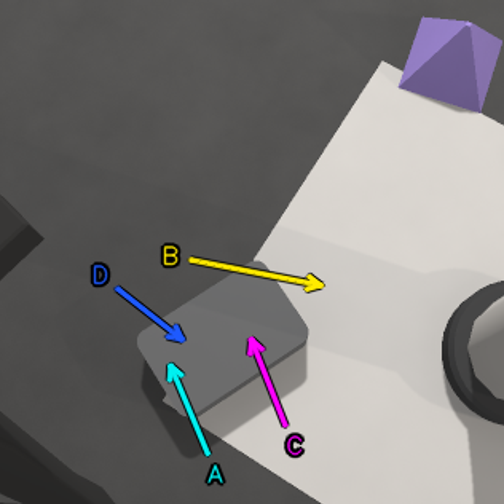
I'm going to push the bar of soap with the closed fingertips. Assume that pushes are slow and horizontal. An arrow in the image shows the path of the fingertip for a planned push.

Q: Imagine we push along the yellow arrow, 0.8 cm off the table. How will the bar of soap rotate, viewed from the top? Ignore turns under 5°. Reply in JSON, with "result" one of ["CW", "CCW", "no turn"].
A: {"result": "CW"}
